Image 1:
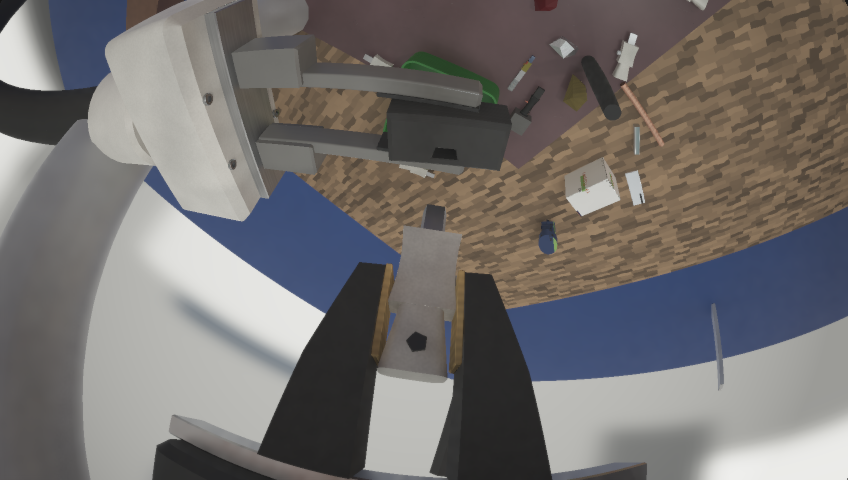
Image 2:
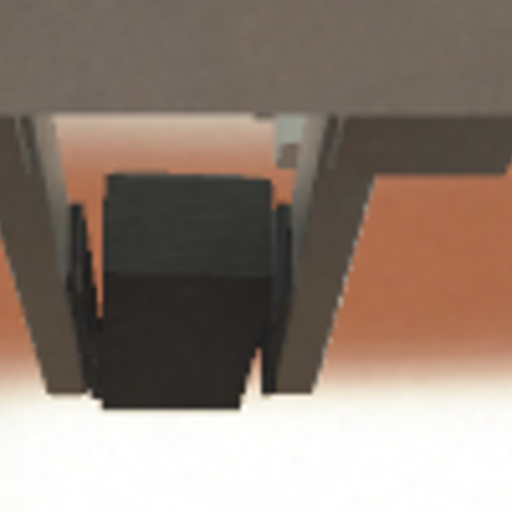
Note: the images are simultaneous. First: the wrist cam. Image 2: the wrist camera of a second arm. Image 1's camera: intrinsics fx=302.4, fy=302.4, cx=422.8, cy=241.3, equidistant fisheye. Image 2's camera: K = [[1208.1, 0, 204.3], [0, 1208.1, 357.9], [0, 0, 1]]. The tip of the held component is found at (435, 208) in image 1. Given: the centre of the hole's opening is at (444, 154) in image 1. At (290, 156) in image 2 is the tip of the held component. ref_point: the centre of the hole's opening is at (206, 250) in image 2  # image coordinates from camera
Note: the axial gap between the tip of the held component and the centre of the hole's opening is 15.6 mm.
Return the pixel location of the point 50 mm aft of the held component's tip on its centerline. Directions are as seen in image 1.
(415, 348)
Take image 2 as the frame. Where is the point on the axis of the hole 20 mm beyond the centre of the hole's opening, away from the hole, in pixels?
(204, 135)
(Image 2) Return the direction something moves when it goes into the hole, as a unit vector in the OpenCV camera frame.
[0.02, 0.90, -0.43]
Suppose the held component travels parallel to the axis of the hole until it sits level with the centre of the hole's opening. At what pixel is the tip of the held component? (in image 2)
(295, 247)
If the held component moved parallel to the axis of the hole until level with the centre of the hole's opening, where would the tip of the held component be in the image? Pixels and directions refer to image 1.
(438, 179)
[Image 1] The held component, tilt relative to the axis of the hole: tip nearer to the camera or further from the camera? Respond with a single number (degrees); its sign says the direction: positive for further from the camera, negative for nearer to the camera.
0
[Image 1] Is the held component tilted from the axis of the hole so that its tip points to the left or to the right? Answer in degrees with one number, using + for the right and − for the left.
2
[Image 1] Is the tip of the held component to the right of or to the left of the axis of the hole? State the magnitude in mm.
left, 1.9 mm
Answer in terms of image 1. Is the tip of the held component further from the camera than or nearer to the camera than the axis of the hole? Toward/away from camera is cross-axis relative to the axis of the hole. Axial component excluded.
further
